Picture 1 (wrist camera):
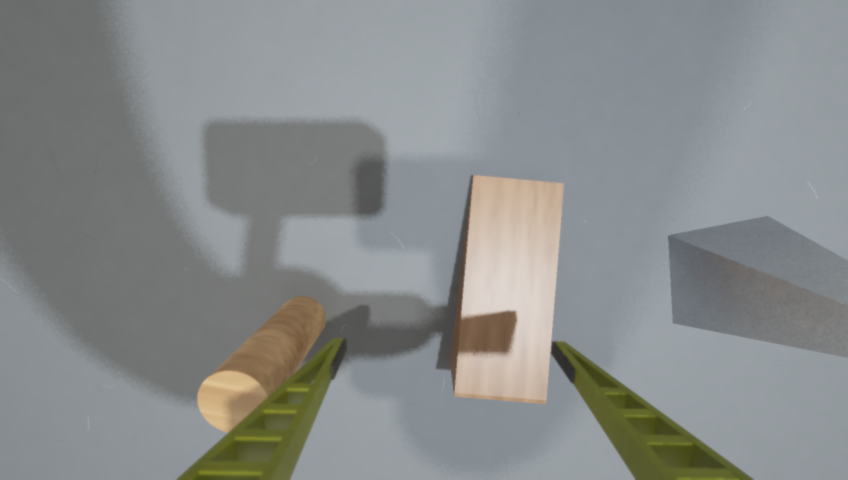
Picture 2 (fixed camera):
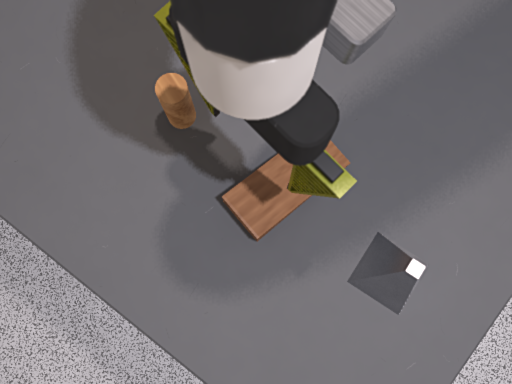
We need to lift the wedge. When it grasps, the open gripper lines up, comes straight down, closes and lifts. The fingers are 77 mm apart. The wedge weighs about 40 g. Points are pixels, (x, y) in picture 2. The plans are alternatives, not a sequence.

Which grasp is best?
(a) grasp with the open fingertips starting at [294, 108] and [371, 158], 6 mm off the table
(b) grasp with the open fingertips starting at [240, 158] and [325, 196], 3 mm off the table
(b)
